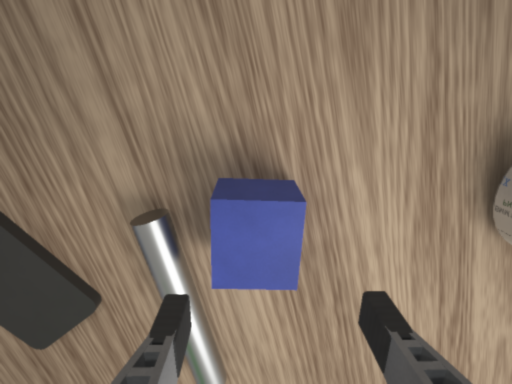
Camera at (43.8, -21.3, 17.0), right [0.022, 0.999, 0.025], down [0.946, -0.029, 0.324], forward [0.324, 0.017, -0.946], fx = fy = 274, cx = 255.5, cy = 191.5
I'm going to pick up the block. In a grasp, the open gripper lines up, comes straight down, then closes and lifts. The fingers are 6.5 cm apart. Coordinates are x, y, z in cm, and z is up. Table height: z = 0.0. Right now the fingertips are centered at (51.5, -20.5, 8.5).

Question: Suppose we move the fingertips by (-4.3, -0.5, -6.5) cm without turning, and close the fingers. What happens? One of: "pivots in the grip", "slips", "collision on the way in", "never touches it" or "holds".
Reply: never touches it

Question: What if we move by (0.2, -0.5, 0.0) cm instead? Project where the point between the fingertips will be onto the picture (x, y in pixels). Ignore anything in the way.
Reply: (262, 314)
